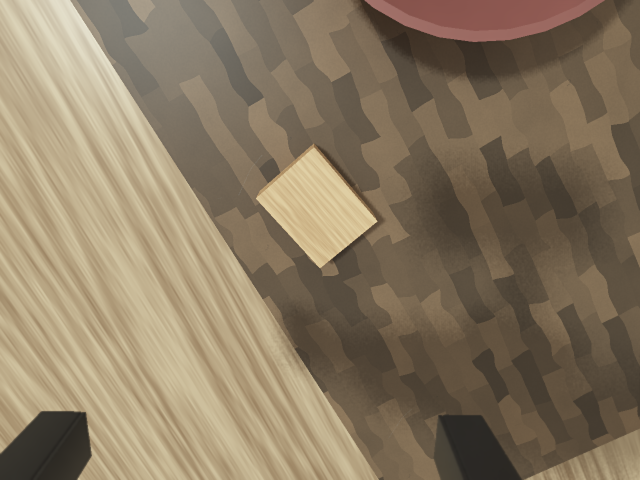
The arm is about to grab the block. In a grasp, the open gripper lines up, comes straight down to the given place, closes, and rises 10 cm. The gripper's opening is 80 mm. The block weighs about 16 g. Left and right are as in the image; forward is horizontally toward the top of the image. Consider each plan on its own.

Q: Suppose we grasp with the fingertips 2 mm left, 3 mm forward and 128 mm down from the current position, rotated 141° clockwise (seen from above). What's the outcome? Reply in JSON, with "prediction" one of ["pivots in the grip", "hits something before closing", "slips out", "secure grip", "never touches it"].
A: {"prediction": "hits something before closing"}

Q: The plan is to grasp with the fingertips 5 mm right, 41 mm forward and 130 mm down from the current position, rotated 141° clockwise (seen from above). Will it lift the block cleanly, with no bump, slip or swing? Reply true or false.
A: true

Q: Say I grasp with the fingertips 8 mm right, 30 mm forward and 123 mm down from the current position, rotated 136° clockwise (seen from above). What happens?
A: It's held firmly, and lifts cleanly.

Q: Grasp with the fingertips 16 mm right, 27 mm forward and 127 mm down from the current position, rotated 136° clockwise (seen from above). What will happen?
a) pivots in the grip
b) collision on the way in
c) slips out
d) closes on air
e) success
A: e

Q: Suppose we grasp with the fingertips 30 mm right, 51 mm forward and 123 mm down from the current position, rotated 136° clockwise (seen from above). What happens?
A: A finger hits the block on the way in.

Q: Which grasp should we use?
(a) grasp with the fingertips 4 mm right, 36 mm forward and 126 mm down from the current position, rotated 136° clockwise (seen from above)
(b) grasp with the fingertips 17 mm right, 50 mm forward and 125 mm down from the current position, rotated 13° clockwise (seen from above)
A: (a)

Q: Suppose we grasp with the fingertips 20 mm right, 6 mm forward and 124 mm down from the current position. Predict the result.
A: It slips out as the fingers close.

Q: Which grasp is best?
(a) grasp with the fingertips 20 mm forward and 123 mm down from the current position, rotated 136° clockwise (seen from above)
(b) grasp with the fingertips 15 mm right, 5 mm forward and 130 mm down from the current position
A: (a)
